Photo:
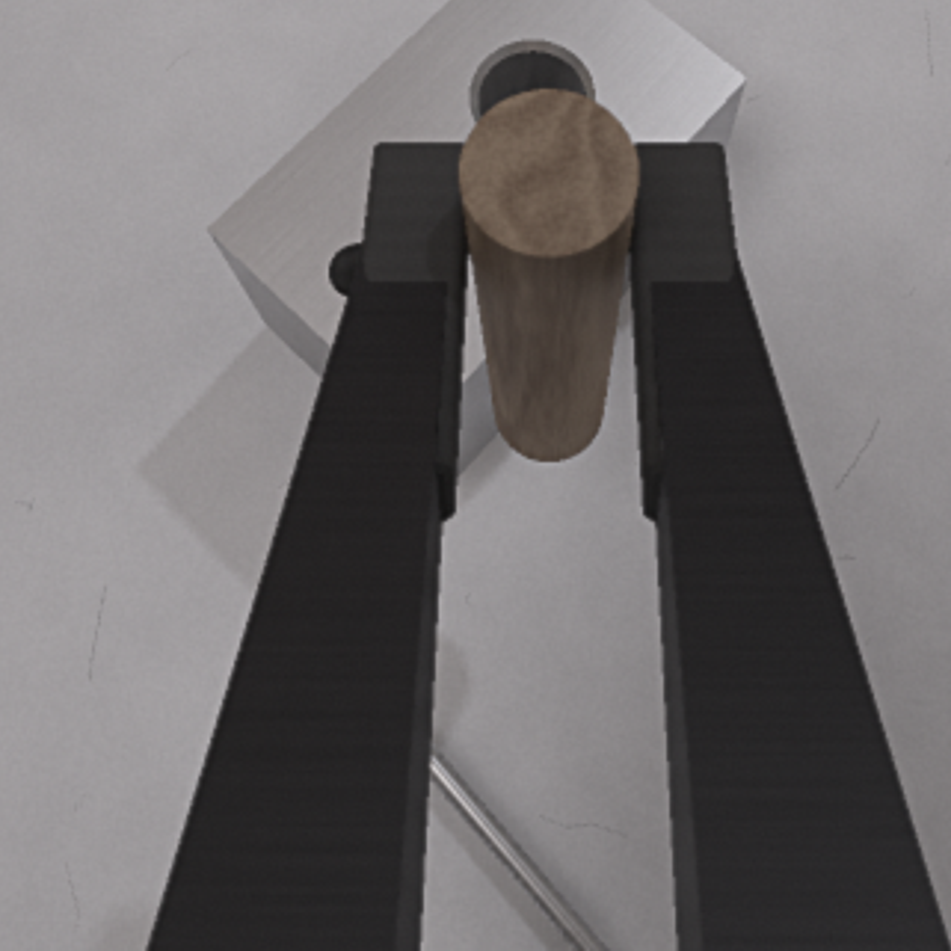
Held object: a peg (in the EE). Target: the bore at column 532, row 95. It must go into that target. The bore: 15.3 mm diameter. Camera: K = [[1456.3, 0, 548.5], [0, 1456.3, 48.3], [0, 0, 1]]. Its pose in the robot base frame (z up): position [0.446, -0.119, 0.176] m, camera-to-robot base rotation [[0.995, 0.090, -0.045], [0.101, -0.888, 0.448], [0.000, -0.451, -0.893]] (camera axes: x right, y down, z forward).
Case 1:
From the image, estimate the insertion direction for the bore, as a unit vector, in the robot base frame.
[0.00, 0.00, -1.00]
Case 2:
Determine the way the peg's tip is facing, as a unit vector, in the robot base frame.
[0.00, 0.00, -1.00]
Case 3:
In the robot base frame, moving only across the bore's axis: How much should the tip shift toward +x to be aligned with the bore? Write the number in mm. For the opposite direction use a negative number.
-6.8
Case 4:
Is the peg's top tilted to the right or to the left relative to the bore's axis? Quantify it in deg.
0°
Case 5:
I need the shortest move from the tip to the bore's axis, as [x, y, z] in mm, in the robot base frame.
[-6.8, 44.3, 0.0]
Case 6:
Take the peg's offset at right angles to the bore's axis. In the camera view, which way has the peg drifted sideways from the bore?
To the right
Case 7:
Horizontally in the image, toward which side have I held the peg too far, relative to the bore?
The right.
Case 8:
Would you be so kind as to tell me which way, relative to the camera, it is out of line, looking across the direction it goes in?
Toward the camera
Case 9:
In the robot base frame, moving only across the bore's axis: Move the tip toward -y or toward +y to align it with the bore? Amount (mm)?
+y, 44.3 mm
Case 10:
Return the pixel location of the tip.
(549, 406)
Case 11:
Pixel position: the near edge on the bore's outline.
(532, 146)
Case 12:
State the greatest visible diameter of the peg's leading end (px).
111 px
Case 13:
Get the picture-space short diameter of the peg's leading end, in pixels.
110 px
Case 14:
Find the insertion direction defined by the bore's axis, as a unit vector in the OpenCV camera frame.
[0.00, 0.45, 0.89]
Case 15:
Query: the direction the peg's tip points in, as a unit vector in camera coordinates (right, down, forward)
[0.00, 0.45, 0.89]
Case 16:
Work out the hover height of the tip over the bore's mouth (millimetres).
6.8 mm
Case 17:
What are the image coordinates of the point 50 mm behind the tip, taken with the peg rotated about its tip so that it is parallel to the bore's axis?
(549, 278)
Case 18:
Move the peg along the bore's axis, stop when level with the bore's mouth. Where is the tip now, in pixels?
(549, 418)
